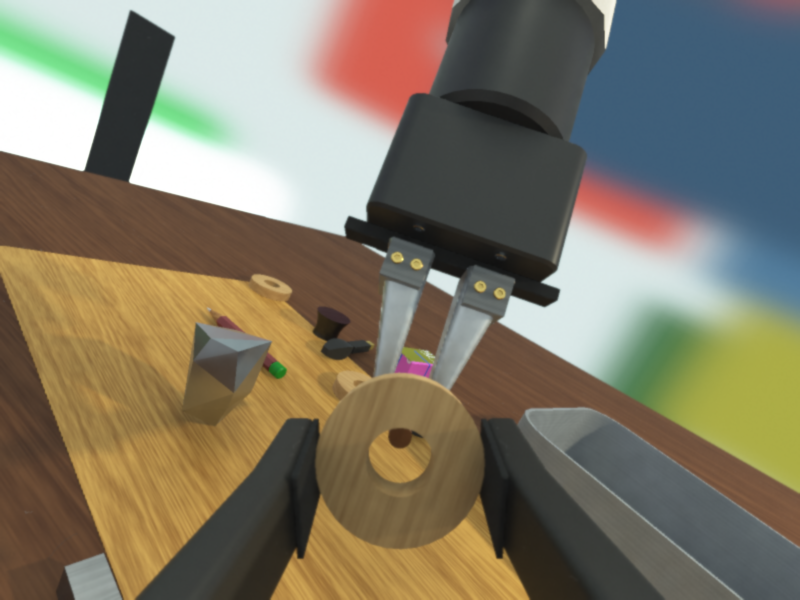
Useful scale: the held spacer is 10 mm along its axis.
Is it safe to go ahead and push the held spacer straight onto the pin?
Yes. It's lined up and straight, so push it straight on.
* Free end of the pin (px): (400, 436)
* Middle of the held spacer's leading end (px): (399, 450)
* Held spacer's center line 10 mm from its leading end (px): (400, 462)
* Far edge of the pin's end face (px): (400, 448)
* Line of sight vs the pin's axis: 15 degrees
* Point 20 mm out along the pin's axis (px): (400, 457)
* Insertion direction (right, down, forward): [0.00, 0.05, 1.00]
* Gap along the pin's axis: 7.3 mm
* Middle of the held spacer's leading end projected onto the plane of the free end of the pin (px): (399, 443)
